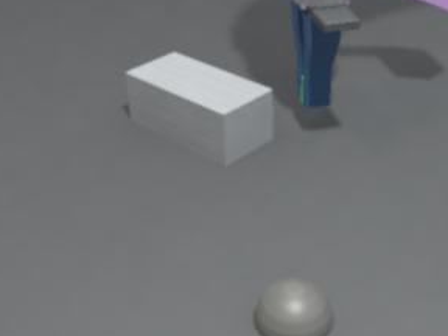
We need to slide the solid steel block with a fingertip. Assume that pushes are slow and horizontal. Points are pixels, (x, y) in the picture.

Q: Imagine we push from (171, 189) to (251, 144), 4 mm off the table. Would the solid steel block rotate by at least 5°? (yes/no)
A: yes
